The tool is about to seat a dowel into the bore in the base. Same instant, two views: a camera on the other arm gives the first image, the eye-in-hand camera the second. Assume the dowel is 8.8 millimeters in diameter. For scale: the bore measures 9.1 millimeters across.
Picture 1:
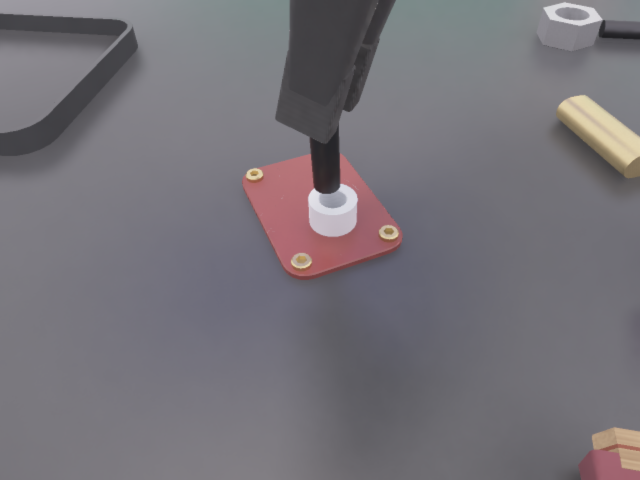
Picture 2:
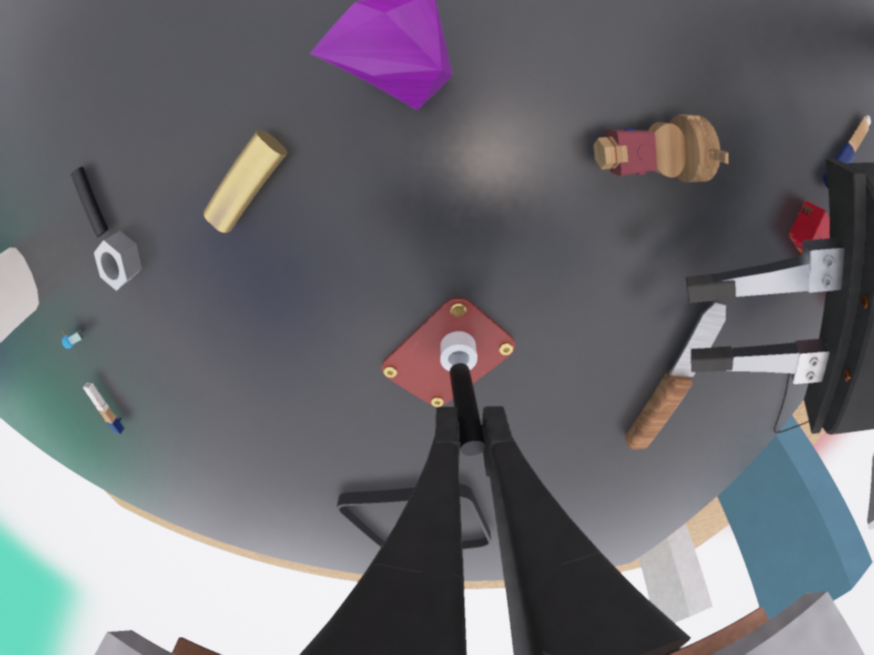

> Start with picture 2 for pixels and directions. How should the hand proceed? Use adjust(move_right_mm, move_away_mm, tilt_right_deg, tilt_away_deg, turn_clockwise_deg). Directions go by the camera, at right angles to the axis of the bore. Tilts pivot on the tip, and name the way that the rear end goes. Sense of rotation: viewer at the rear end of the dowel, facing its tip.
adjust(0.0, -2.0, -5, 0, 0)
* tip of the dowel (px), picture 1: [327, 184]
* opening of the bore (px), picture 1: [332, 198]
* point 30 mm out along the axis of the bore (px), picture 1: [332, 119]
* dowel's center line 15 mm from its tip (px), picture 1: [324, 148]
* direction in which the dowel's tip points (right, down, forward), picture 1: [0.05, 0.65, 0.76]
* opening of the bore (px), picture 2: [458, 359]
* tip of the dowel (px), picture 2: [459, 370]
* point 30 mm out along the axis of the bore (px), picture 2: [461, 410]
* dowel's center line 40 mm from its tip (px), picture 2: [472, 446]
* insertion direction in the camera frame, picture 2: [0.01, -0.56, 0.83]
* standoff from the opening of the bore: 5.4 mm
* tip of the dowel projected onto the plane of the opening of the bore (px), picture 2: [459, 362]
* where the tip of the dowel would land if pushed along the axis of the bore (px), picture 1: [327, 197]
